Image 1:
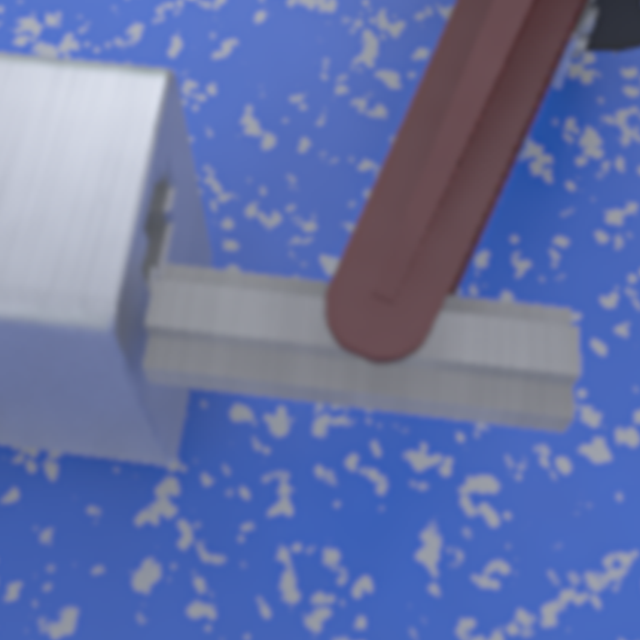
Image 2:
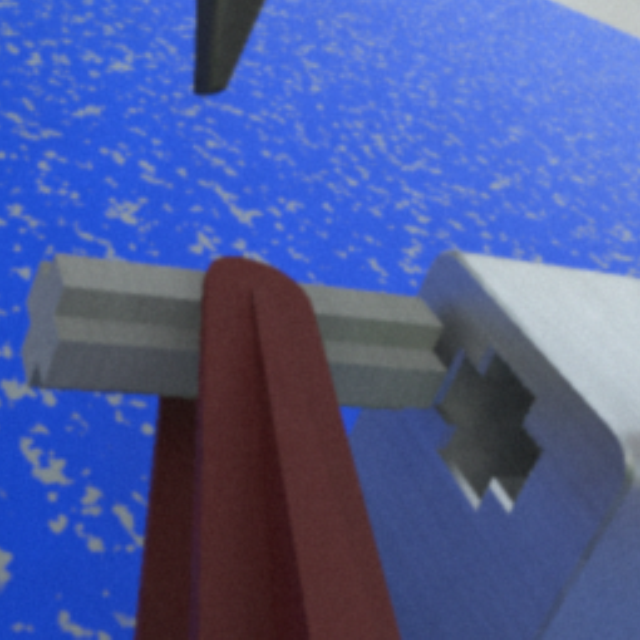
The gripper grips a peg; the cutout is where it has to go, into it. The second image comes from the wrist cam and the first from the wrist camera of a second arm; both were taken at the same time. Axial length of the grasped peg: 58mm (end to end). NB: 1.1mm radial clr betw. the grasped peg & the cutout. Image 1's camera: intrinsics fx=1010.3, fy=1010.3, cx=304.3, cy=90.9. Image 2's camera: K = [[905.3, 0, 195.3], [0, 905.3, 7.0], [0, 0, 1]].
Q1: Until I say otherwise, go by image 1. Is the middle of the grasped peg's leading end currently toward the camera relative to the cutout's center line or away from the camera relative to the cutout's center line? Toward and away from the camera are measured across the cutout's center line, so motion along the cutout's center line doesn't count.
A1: toward
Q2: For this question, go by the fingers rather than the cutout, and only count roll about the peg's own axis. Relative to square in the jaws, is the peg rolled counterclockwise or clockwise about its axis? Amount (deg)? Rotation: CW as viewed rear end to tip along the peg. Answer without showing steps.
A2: 0 degrees
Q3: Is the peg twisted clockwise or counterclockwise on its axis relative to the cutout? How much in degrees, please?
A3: 0 degrees
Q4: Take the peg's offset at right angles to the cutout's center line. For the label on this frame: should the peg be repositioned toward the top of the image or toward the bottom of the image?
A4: Top
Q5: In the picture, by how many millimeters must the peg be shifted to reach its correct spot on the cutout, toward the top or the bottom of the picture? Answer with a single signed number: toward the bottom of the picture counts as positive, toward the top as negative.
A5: -13.9 mm
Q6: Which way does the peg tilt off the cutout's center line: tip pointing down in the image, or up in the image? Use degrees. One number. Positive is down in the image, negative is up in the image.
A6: 0
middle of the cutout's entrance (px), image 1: x=159, y=225
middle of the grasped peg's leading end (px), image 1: x=157, y=322
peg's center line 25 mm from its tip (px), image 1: x=331, y=342
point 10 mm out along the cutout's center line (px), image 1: x=225, y=232
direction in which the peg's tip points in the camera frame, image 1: [-0.99, -0.10, 0.08]
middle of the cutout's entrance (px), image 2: x=483, y=425
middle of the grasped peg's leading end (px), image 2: x=411, y=353
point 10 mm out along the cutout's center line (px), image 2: x=425, y=421
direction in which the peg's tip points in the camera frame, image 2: [0.90, 0.22, 0.39]
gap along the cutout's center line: 2.6 mm
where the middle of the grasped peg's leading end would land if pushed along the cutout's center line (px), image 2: x=425, y=354
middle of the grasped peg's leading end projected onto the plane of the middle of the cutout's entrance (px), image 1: x=139, y=320
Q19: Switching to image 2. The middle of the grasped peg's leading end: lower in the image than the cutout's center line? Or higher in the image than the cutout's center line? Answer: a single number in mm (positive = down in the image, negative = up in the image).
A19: -8.8
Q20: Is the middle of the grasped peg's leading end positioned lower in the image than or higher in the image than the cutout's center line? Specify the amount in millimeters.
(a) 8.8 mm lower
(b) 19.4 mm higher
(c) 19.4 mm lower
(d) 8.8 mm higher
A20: d
